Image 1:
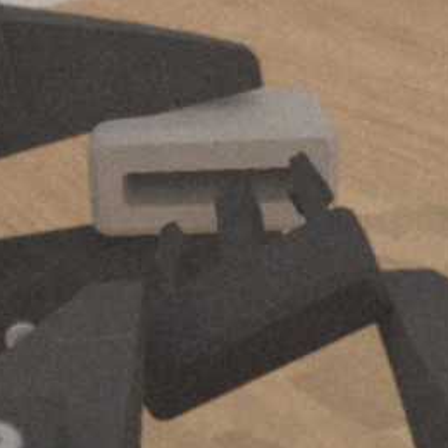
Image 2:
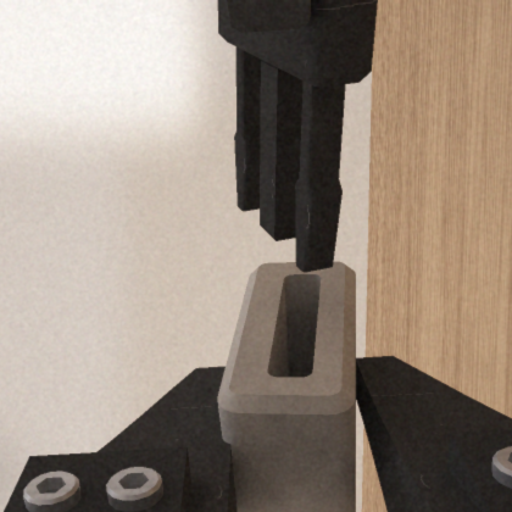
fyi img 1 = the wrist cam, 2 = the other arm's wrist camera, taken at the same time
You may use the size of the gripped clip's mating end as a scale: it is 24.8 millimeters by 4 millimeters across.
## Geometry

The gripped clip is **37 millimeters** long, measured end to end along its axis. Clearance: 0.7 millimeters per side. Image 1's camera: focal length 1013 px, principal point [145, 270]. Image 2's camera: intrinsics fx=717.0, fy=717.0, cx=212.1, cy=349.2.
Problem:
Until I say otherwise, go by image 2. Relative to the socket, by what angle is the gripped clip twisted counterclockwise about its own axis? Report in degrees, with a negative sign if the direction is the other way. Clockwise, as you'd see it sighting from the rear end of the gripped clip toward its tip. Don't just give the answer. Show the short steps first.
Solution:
Across its tip, its midline runs from [266, 236] to [295, 231]
Matched to the socket, that would run from [265, 232] to [296, 234]
So it's rolled about 28° counterclockwise
=> 28

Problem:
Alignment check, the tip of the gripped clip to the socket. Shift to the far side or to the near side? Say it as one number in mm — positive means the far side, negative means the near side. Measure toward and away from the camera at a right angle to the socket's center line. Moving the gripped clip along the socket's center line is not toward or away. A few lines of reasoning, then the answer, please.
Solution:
Image 2: tip at [281, 233], socket at [296, 320]
Image 1: tip at [237, 201], socket at [211, 187]
Let g be the gap along the axis, d the offset away from image 2's camera, and s the offset to the right in image 2
s ≈ -1.4 mm
In image 2 it looks 11.3 mm out along the axis: 0.86 g + 0.52 d = 11.3
In image 1 it looks 3.3 mm across the axis (right is positive): 1.0 d + 0.03 s = 3.3
Solving: g = 11.1 mm, d = 3.3 mm
=> -3.3

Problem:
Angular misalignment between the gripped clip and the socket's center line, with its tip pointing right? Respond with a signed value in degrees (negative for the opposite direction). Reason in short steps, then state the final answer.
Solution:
Tip at [281, 233]
20 mm back along its center line: [285, 72]
If it were straight, that would be at [271, 73]
The difference has a component of 14.2 px right
At about 8.78 px/mm, that's 14.2 / 8.78 = 1.6 mm
Its rear end leans asin(1.6 / 20) = 5° that way, so its tip points left
=> -5

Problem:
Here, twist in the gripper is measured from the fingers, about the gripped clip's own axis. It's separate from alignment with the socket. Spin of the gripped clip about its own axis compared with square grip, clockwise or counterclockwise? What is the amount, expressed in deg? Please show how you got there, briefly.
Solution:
Across its tip, its midline runs from [266, 236] to [295, 231]
Square in the fingers, that would run from [265, 233] to [296, 234]
So it's rolled about 27° counterclockwise
=> Counterclockwise, 27°

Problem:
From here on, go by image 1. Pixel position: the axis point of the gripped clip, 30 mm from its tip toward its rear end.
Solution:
[254, 315]

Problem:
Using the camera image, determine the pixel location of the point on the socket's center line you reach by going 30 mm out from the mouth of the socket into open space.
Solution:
[219, 269]

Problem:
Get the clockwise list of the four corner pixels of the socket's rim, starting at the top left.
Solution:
[121, 172], [301, 166], [300, 201], [123, 207]

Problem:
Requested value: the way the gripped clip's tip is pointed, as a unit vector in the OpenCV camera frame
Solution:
[0.02, -0.48, 0.88]

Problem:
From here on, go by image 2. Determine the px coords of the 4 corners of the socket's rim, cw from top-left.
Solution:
[284, 274], [321, 274], [312, 377], [266, 377]

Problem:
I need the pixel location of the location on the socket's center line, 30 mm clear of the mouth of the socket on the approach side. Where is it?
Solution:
[284, 90]

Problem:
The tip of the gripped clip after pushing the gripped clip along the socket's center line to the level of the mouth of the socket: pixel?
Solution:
[285, 308]

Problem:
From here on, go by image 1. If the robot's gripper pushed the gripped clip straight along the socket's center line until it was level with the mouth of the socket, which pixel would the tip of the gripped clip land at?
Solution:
[232, 175]
